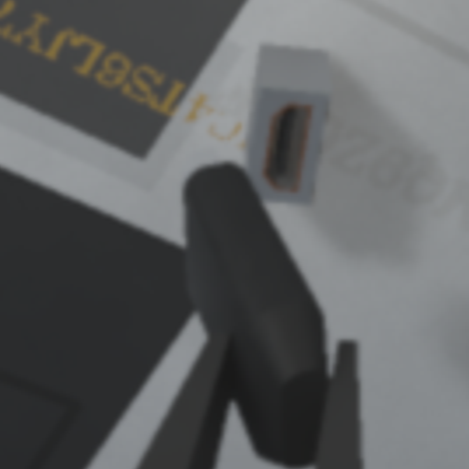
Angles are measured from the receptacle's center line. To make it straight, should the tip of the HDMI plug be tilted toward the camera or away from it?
The tip should be tilted 2° toward the camera.
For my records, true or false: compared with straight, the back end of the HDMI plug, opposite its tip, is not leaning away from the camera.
True
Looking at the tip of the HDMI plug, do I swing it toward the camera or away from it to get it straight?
Toward
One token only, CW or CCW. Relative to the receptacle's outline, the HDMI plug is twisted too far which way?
CCW
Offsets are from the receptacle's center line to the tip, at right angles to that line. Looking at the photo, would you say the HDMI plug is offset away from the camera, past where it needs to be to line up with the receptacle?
No
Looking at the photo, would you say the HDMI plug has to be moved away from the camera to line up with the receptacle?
Yes
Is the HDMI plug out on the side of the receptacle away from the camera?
No
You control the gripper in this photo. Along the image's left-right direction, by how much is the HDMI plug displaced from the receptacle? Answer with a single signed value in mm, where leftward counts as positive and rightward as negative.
+12 mm
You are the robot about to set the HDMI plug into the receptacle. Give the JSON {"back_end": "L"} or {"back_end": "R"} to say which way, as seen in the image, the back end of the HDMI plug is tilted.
{"back_end": "R"}
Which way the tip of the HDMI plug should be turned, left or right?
It should be turned to the right.
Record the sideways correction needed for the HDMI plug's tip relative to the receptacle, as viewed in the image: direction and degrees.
Right, 17°
